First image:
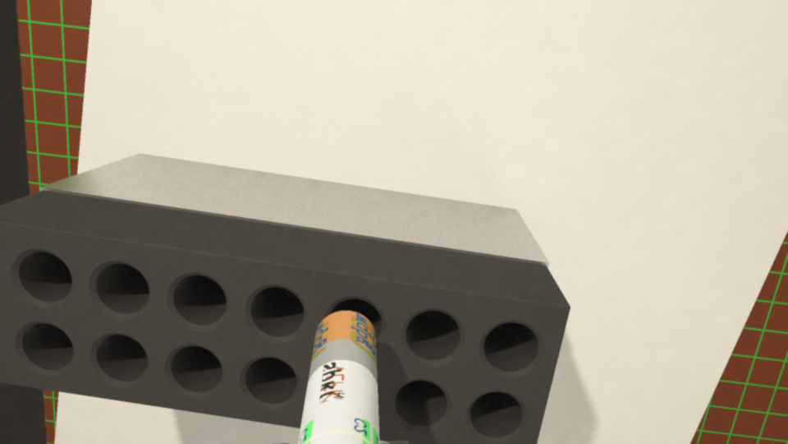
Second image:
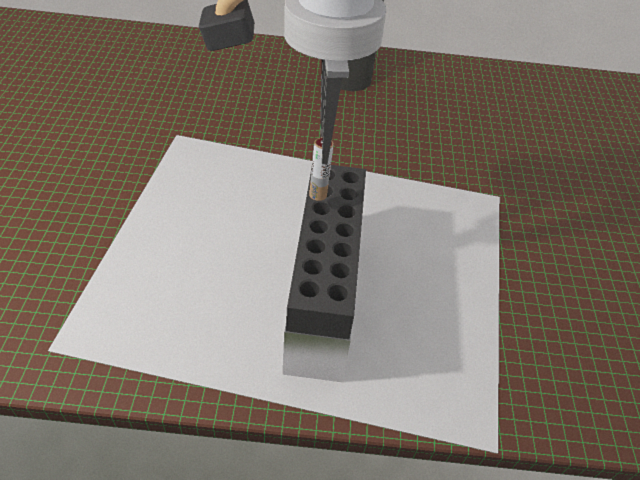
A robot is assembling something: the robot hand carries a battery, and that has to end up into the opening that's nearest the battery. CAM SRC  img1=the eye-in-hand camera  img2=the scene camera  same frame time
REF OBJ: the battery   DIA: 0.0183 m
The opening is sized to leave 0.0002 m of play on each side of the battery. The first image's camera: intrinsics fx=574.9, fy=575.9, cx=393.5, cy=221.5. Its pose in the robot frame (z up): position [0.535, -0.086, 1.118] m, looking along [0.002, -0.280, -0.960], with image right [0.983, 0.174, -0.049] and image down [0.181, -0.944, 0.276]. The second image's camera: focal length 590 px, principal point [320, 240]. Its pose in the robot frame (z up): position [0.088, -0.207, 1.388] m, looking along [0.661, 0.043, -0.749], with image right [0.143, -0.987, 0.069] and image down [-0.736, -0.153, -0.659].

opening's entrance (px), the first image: [354, 326]
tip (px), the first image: [345, 337]
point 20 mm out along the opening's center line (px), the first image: [347, 355]
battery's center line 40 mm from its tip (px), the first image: [340, 418]
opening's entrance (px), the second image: [321, 207]
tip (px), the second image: [318, 195]
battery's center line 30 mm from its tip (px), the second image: [320, 171]
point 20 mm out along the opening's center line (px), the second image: [323, 193]
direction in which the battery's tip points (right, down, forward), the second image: [-0.09, 0.73, 0.68]
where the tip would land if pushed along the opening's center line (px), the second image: [316, 207]
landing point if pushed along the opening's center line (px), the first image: [352, 311]
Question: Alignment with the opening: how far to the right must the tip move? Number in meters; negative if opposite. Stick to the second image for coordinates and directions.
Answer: 0.0052
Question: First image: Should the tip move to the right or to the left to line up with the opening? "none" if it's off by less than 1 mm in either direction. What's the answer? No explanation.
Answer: right
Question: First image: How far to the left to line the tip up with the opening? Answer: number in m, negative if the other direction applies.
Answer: -0.0018
